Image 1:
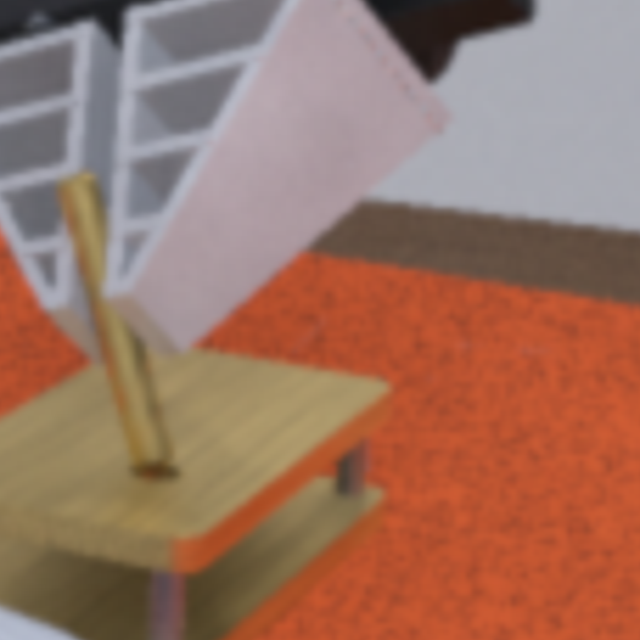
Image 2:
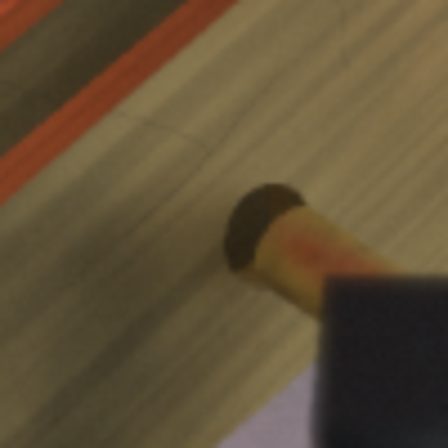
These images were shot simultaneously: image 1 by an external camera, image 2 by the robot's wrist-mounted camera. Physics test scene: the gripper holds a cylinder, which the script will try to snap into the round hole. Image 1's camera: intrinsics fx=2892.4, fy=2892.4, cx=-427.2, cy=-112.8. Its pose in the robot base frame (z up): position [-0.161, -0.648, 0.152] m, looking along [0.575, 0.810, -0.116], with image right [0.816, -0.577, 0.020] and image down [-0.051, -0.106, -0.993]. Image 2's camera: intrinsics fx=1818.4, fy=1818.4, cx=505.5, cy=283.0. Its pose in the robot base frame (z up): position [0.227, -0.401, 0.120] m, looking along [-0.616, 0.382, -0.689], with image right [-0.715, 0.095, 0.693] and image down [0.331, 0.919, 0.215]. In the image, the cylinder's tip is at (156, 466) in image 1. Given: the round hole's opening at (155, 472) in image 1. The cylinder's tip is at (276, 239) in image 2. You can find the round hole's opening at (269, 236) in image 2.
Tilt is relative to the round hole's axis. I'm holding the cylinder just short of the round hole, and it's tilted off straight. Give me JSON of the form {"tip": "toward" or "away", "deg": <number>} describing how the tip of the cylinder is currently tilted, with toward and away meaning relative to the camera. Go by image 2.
{"tip": "toward", "deg": 16}

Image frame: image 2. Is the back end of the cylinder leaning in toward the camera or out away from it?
away

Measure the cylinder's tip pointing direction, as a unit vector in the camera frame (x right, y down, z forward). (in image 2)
[-0.75, -0.48, 0.46]

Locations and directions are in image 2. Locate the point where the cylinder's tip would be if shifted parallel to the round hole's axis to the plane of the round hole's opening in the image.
(269, 236)

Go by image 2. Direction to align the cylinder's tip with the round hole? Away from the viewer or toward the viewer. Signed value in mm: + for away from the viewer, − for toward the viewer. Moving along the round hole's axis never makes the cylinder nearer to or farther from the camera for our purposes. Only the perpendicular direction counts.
0.0

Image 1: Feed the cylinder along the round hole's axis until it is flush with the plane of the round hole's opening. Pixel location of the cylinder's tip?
(155, 472)

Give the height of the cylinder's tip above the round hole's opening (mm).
0.9

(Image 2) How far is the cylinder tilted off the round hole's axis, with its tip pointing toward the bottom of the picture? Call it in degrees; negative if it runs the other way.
-13

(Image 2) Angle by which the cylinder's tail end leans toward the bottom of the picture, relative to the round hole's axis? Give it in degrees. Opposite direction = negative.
+13

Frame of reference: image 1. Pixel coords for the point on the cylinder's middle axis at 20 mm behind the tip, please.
(119, 336)

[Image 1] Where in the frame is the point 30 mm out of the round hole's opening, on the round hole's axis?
(164, 277)
